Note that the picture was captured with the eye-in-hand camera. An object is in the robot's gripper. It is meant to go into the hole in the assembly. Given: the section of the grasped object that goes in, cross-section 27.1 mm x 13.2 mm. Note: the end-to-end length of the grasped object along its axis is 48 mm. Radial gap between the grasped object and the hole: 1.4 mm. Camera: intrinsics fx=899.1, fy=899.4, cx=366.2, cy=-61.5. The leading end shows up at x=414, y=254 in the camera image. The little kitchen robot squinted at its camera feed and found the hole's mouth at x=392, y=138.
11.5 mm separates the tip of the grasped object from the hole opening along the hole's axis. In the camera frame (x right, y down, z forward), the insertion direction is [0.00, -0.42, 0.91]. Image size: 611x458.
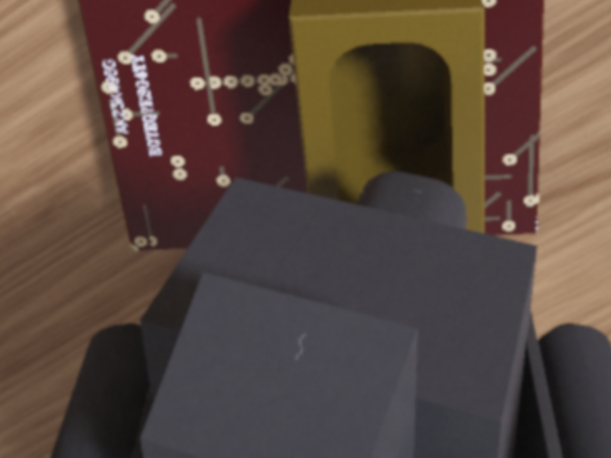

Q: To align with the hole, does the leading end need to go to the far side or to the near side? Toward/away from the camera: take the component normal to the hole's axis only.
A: Near side
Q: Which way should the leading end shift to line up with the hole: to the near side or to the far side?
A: Near side
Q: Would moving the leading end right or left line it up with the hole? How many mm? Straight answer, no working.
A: Left, 2 mm
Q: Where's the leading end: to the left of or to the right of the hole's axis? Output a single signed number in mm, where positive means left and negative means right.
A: -2
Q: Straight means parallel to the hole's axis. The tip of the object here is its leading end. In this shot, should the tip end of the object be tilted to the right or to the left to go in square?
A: It should be tilted to the left.
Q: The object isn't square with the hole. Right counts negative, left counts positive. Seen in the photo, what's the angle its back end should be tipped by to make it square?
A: -18°
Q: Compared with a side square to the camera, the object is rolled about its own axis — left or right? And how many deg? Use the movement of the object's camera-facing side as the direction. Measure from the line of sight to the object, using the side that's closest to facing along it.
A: Left, 14°
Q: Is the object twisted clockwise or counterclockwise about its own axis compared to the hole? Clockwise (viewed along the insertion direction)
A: Clockwise
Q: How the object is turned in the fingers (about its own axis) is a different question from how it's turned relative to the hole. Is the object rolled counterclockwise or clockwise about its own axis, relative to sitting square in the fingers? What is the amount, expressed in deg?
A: 0°
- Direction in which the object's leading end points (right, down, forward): [0.31, -0.41, 0.86]
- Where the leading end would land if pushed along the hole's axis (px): x=410, y=193
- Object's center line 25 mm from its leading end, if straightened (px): x=426, y=434
